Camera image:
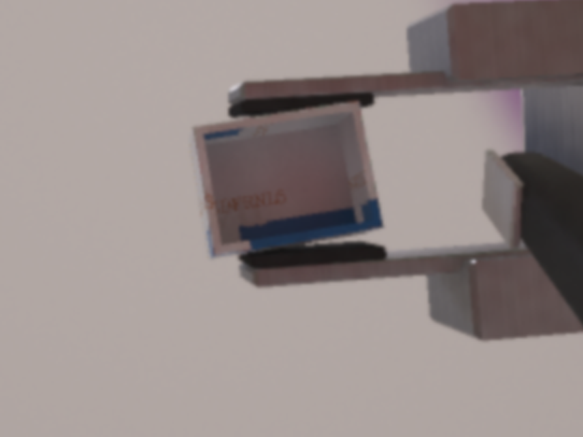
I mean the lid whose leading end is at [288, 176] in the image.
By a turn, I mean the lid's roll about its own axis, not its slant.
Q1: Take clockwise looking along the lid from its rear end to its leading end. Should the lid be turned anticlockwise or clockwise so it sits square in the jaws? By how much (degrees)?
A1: anticlockwise, 5 degrees

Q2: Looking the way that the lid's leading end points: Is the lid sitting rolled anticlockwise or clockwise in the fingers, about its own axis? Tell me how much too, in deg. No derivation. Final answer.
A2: clockwise, 5 degrees

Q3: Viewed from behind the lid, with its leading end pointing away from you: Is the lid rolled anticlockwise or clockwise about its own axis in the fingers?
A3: clockwise
